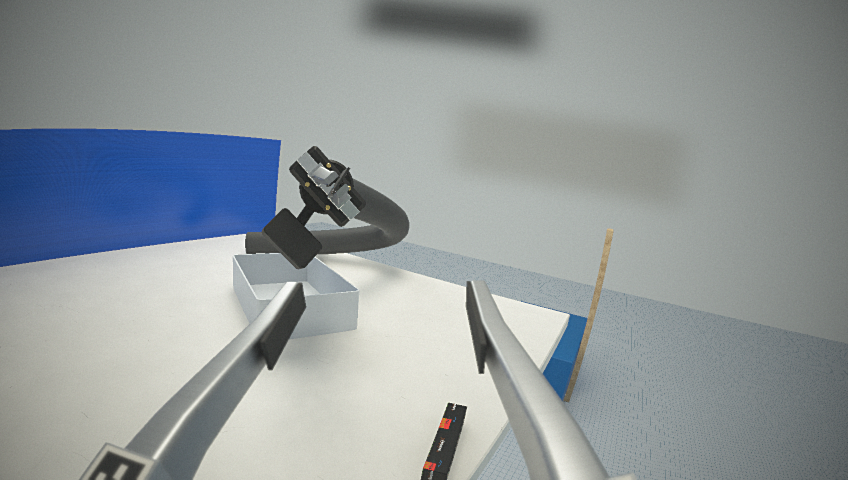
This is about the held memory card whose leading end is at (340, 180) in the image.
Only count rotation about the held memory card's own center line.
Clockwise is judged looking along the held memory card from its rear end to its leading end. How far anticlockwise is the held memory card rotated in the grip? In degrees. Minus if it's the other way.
-15
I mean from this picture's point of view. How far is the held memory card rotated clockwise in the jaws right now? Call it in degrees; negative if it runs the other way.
-15
